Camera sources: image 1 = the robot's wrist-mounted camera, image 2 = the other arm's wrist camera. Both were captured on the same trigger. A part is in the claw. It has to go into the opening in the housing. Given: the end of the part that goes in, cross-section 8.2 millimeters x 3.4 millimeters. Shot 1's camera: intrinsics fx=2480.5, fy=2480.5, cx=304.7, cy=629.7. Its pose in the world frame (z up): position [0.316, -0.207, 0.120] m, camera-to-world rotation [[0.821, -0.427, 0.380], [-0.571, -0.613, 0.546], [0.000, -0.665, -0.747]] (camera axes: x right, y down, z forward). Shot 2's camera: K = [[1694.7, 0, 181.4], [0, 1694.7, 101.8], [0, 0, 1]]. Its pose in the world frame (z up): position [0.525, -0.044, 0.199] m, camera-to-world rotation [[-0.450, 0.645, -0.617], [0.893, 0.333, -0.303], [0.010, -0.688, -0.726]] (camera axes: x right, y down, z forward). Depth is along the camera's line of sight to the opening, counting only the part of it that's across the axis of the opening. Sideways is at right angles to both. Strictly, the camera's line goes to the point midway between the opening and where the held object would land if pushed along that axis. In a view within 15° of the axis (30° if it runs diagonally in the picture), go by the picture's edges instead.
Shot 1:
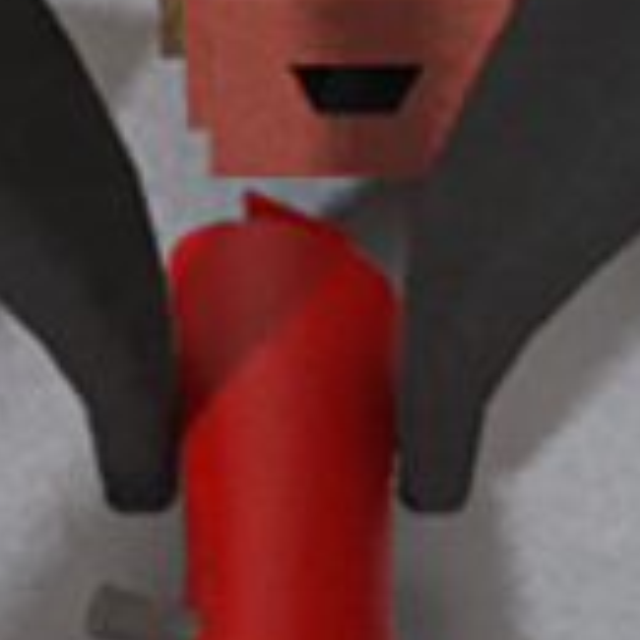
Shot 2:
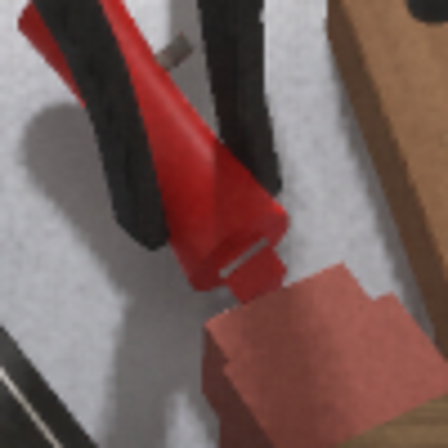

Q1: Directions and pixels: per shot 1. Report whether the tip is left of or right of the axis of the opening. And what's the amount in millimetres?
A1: left, 4.9 mm
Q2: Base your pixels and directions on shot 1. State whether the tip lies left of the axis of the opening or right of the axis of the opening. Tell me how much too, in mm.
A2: left, 4.9 mm
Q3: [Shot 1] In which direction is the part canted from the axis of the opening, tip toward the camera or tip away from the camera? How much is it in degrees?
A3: away, 2°
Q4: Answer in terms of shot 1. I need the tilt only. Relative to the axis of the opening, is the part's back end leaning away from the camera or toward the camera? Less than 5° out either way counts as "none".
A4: none
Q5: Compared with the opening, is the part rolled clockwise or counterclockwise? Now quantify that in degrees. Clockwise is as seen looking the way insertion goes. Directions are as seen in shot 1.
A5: clockwise, 28°
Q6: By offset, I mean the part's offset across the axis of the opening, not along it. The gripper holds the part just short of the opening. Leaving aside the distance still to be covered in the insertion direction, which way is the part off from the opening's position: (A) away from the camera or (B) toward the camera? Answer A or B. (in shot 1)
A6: A
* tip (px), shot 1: [286, 226]
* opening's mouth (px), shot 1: [356, 91]
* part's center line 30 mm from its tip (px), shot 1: [287, 530]
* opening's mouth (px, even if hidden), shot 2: [270, 325]
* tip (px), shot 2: [267, 290]
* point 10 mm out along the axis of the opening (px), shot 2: [232, 272]
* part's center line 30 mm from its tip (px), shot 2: [164, 144]
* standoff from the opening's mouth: 8.4 mm
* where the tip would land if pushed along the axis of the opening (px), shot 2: [299, 334]
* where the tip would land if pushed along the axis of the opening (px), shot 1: [286, 150]
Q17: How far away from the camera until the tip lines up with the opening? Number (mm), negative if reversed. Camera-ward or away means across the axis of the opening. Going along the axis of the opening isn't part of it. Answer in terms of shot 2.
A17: -6.6
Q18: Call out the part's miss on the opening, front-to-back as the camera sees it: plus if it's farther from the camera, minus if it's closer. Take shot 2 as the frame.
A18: +6.6 mm
